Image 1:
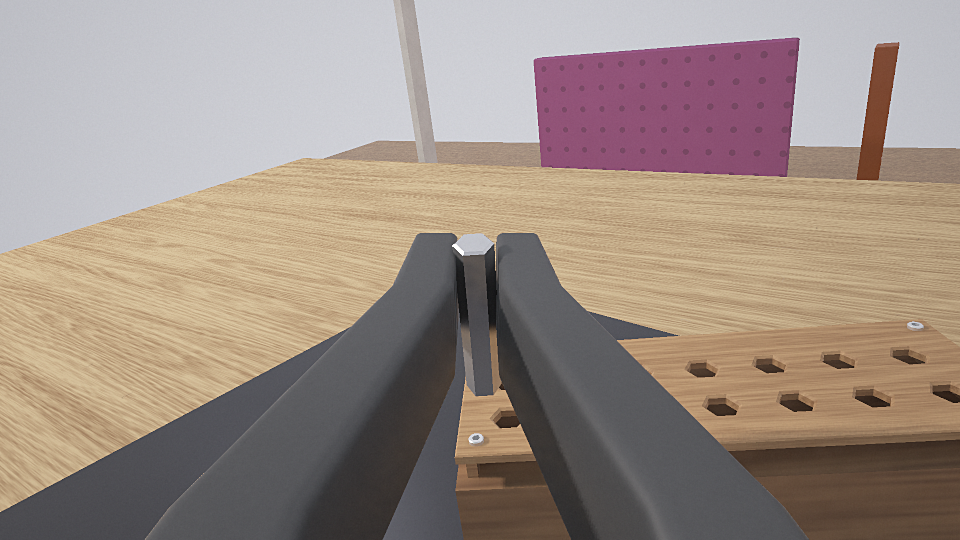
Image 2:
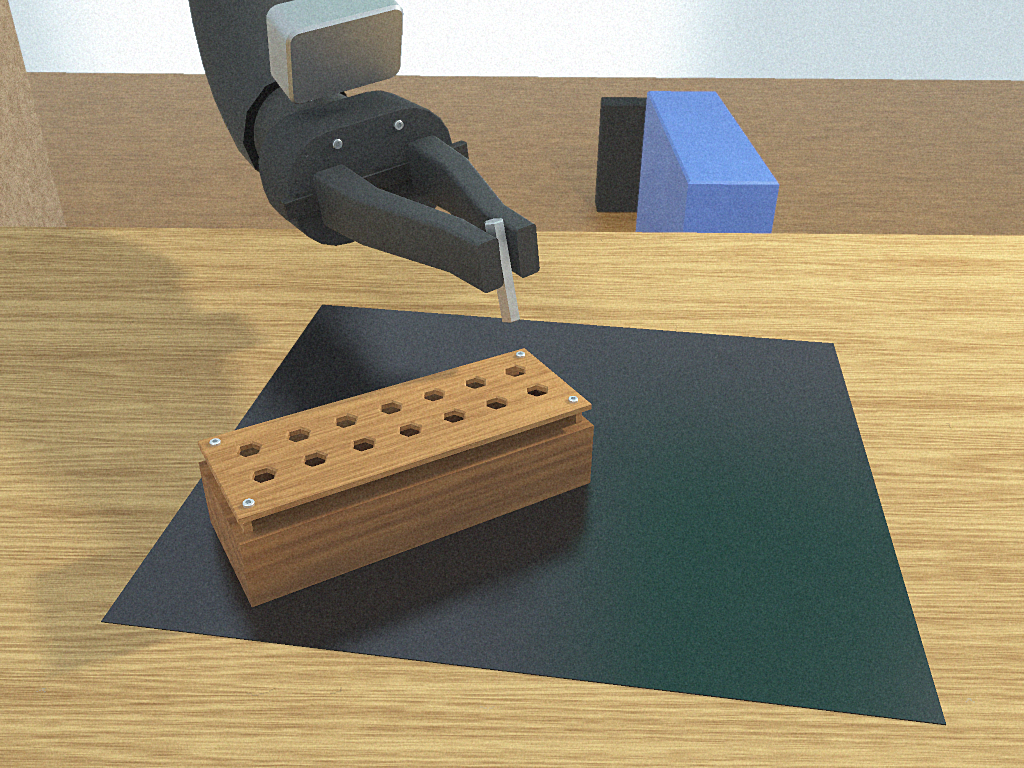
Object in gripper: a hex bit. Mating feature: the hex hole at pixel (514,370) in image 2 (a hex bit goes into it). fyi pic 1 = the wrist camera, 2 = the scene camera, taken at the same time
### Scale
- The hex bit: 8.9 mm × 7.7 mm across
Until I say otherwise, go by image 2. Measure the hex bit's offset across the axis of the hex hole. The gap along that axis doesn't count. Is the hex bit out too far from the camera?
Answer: Yes

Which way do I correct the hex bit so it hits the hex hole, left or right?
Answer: right

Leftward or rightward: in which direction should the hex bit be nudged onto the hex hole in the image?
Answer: Rightward

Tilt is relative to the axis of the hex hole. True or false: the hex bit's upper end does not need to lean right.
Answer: false

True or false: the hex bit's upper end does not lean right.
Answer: true

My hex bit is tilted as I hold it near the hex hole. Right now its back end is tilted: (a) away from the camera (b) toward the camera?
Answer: a
